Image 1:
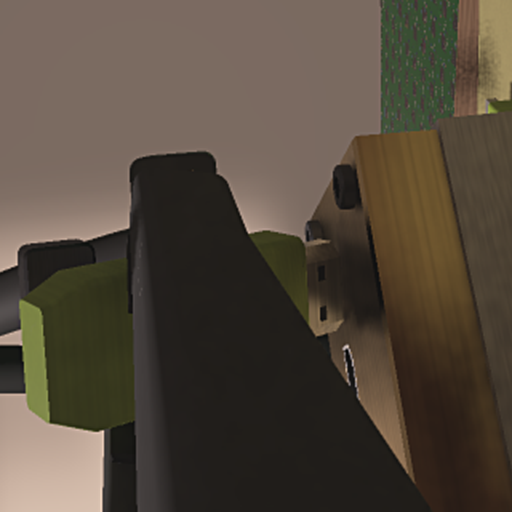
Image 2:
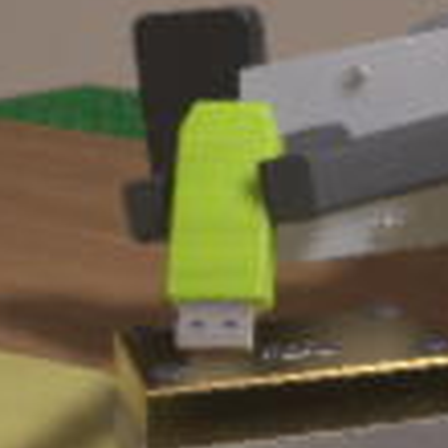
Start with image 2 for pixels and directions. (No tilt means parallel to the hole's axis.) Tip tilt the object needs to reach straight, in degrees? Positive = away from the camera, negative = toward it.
+31°
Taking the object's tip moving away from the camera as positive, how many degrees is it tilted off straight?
-31°
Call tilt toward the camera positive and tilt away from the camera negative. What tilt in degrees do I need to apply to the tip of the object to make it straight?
-31°
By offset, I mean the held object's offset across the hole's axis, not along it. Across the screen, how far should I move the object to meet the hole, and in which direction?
16.7 mm to the right
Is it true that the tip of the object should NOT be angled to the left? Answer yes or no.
yes
